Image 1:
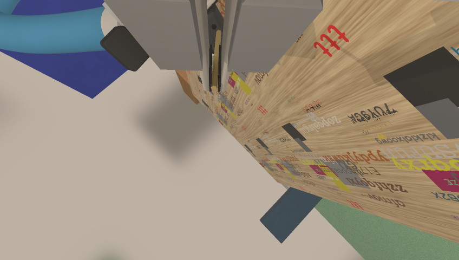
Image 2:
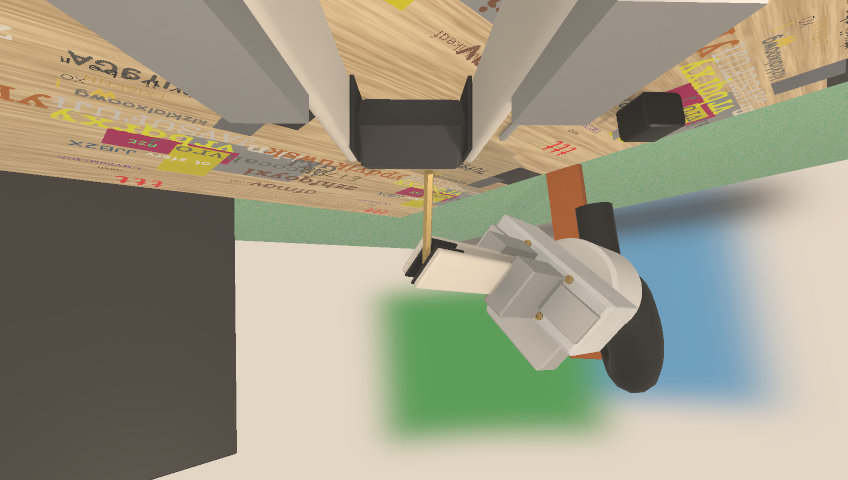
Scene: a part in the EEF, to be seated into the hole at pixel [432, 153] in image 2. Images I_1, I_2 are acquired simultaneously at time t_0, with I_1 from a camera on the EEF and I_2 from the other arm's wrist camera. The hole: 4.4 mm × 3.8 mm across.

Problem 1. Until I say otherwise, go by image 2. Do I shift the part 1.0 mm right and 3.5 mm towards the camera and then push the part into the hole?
Not yet. Swing the part's back end 3° away from the camera, pivoting on its tip. Twist it 16° counterclockwise, as seen from its back end. Then make that move, and push it straight in.
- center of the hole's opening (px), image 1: (214, 26)
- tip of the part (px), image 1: (218, 32)
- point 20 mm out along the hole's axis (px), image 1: (213, 41)
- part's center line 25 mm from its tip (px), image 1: (217, 53)
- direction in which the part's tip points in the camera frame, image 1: [0.02, -0.80, 0.60]
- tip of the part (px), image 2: (429, 171)
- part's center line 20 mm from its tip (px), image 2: (427, 216)
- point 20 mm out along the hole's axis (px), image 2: (430, 200)
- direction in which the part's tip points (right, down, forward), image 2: [0.02, -0.76, -0.65]
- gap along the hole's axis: 9.8 mm
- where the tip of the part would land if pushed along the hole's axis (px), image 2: (429, 147)
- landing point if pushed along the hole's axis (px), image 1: (218, 25)
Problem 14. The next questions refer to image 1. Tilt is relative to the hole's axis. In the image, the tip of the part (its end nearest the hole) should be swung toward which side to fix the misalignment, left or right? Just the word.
left
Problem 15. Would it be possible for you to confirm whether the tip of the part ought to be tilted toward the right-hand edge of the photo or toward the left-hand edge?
It ought to be tilted toward the left-hand edge.
